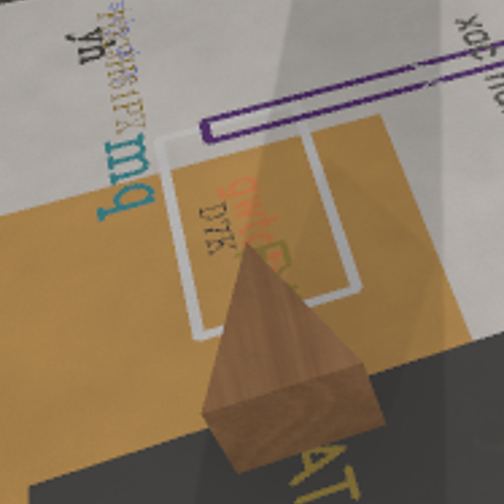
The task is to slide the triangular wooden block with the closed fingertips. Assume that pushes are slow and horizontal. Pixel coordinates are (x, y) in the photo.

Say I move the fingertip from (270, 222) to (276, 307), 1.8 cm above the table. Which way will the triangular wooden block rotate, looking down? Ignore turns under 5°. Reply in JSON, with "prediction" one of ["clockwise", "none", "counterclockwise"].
{"prediction": "counterclockwise"}
